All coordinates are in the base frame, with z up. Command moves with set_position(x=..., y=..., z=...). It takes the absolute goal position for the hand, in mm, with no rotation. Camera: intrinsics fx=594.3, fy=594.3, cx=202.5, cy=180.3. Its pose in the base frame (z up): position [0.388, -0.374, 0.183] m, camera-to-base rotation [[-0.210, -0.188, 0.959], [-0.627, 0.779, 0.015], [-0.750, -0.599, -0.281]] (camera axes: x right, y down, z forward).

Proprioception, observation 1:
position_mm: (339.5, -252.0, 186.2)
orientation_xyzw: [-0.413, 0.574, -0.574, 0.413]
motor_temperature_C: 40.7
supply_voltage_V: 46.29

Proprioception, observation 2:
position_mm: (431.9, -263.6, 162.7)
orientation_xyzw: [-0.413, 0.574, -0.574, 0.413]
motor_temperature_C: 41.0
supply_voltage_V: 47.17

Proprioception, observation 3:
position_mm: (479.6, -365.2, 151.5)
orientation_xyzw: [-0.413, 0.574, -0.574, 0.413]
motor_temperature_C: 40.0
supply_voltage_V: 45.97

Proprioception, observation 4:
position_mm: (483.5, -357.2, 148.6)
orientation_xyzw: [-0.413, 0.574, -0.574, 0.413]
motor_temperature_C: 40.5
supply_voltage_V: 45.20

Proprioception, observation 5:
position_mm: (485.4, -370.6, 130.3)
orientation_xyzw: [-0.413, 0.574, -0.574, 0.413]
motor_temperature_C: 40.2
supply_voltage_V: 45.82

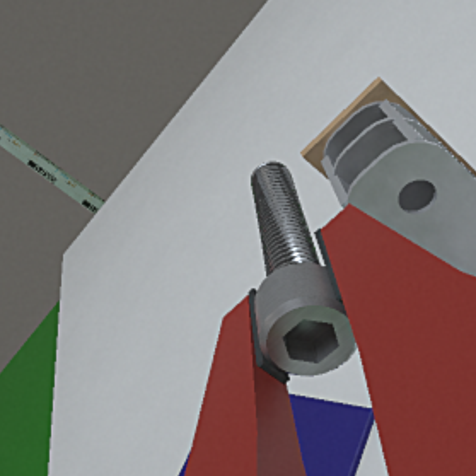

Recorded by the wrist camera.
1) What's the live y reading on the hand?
-370.6 mm

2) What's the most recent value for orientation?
[-0.413, 0.574, -0.574, 0.413]
